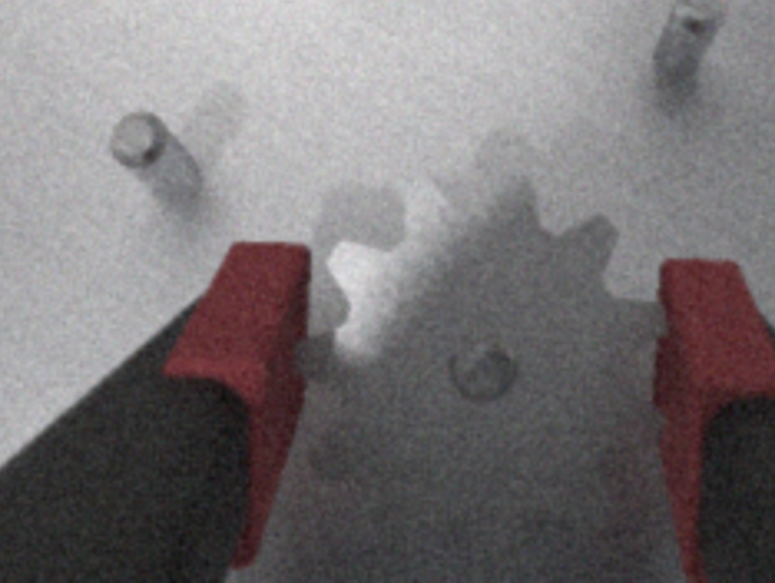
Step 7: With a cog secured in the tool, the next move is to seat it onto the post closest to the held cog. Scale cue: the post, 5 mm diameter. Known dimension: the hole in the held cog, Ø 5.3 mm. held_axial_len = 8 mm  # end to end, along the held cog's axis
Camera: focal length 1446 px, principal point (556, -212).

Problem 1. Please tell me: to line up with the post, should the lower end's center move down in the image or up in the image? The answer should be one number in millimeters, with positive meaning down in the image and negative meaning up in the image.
0.5
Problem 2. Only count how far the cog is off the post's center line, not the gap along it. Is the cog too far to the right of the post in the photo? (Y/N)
N
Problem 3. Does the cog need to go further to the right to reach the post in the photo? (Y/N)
Y
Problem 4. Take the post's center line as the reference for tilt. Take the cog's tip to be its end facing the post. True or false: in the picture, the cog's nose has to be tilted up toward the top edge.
False
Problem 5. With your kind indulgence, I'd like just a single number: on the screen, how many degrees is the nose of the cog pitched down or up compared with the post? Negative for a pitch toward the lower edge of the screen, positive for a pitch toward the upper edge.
+6.0°
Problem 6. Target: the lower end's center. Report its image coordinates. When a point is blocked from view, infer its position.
(483, 361)
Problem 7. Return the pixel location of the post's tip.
(494, 370)
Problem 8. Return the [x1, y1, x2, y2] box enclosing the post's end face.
[476, 350, 512, 389]
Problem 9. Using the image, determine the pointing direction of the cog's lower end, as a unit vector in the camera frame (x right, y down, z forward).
[-0.05, 0.34, 0.94]
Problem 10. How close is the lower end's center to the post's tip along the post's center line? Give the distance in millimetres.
Hard to tell when looking along the axis: about 0 to 10 mm. A side view would settle it.
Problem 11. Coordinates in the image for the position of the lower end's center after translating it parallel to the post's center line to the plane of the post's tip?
(483, 362)
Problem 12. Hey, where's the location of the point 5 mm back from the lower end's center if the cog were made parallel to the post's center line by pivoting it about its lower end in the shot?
(484, 356)
